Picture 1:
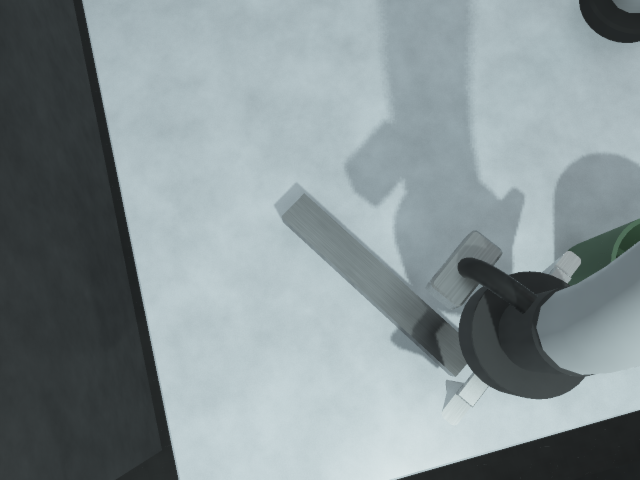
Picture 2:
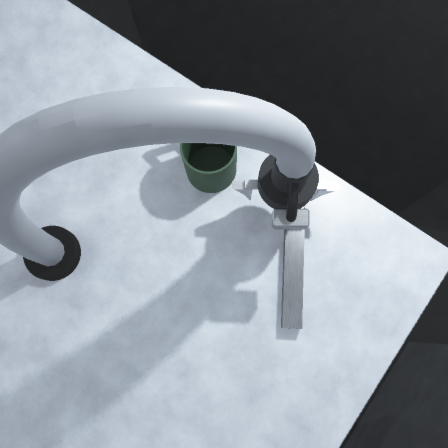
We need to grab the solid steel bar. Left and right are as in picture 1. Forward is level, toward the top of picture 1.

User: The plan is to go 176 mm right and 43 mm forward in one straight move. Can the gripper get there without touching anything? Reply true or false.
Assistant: false
